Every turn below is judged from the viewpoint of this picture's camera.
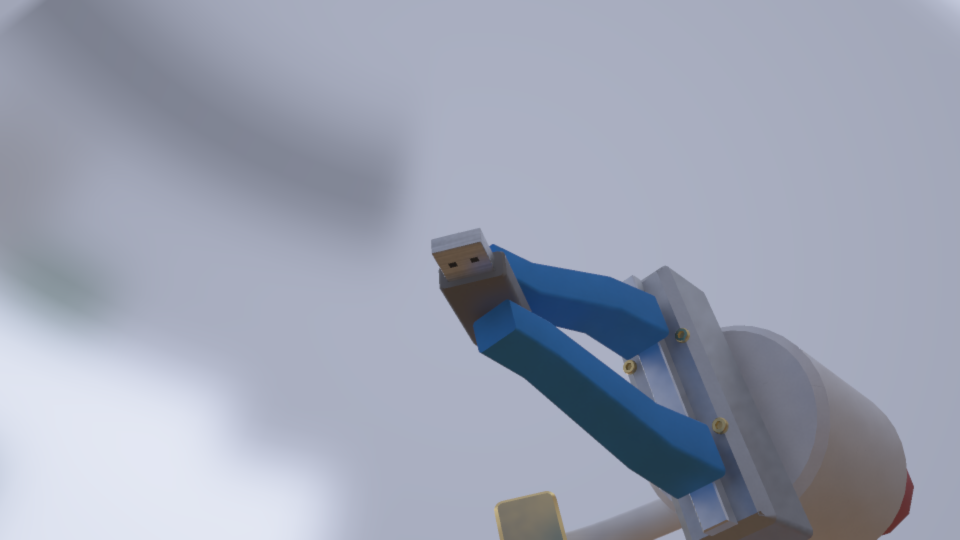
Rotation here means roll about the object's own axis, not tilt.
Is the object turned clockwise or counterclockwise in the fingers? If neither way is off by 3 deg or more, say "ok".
Clockwise
